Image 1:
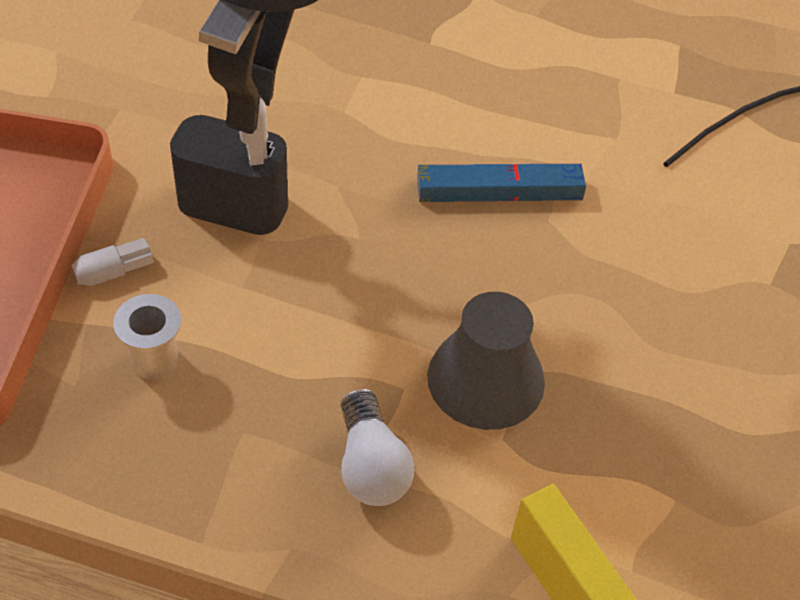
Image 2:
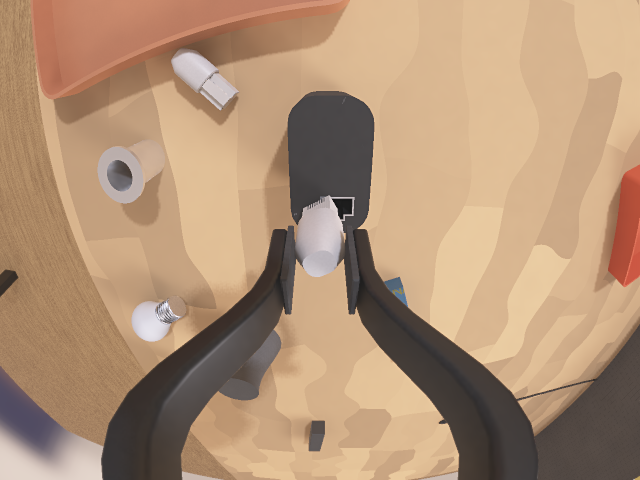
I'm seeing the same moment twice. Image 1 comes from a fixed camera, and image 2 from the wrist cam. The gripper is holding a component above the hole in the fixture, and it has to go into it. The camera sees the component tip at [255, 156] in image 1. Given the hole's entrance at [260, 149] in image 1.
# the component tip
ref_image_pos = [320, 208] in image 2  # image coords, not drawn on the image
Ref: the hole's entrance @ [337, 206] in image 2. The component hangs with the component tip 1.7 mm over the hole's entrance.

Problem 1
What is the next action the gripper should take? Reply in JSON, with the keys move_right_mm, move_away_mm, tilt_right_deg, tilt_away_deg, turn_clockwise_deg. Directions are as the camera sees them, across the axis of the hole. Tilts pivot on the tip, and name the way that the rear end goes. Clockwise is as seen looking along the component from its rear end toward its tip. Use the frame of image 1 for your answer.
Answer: {"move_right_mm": 2.6, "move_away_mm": 6.2, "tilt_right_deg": 1, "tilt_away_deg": 0, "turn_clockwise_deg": 29}
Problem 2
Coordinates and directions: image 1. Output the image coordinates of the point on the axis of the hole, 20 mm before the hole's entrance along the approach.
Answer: [258, 119]
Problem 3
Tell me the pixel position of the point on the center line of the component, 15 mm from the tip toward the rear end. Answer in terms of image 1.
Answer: [253, 134]
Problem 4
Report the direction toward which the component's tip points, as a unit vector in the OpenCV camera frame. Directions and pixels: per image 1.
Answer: [-0.04, 0.60, 0.80]
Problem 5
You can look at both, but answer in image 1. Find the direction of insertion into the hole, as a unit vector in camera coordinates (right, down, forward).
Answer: [-0.05, 0.60, 0.80]
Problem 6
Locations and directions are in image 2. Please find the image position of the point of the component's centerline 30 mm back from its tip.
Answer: [319, 249]
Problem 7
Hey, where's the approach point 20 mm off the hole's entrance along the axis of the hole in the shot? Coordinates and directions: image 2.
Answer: [340, 231]
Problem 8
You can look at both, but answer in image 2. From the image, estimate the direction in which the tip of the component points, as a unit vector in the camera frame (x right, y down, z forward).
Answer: [0.00, -0.51, 0.86]
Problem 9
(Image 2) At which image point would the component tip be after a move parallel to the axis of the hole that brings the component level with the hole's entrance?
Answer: [320, 206]
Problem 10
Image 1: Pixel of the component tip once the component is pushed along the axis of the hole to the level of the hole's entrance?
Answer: [255, 158]
